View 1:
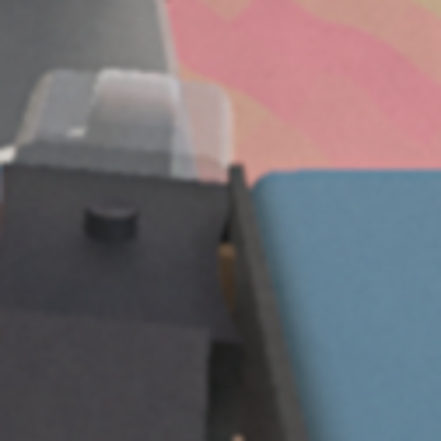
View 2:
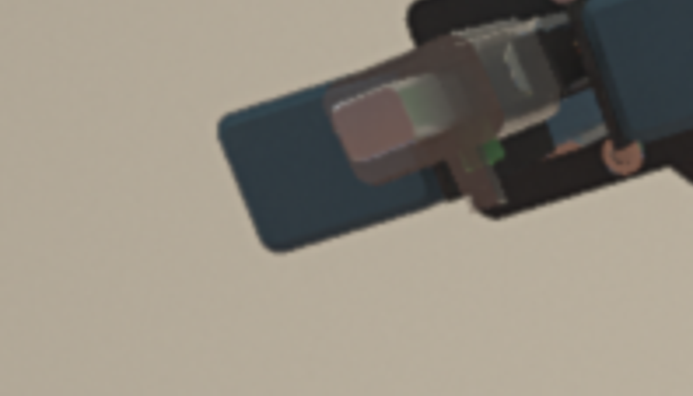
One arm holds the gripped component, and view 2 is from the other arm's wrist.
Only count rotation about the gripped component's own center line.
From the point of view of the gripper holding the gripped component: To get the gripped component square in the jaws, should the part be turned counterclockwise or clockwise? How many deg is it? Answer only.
counterclockwise, 4 deg
